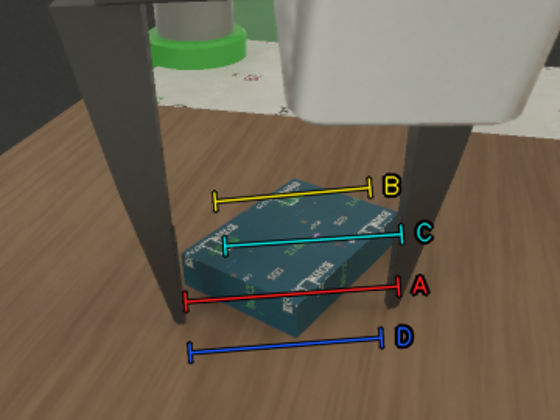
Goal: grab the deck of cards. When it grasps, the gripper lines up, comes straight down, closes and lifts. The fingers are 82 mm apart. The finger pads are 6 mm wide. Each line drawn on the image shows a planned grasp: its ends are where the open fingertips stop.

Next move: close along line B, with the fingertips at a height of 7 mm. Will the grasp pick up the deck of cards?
No.
